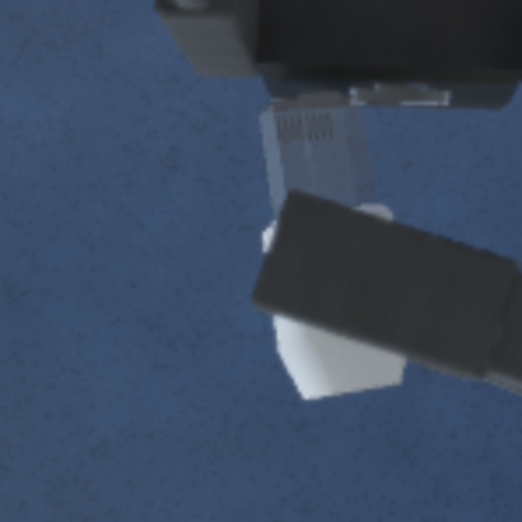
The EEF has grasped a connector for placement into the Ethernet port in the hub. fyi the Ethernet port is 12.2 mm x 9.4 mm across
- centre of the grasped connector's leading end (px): (308, 103)
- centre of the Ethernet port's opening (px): (400, 96)
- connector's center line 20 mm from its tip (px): (332, 256)
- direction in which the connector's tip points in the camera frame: [-0.16, -0.97, 0.19]
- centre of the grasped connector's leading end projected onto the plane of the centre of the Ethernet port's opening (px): (309, 82)
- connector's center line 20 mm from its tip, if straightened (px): (303, 258)
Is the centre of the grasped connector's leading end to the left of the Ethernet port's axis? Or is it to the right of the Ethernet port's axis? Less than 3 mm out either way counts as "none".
left
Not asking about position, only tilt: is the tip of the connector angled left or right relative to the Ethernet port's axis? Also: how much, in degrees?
left, 10 degrees
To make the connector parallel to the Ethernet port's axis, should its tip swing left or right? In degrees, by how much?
right, 10 degrees
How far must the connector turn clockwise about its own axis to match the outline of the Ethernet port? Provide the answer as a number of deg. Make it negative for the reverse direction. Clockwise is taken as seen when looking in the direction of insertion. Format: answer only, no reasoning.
-20
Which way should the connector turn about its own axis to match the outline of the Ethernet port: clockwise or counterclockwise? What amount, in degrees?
counterclockwise, 20 degrees
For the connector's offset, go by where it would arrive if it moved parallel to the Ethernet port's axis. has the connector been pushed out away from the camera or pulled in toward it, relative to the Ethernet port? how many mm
pulled in toward the camera, 6 mm
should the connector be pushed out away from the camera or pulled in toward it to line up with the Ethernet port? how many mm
pushed out away from the camera, 6 mm
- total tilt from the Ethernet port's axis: 10 degrees
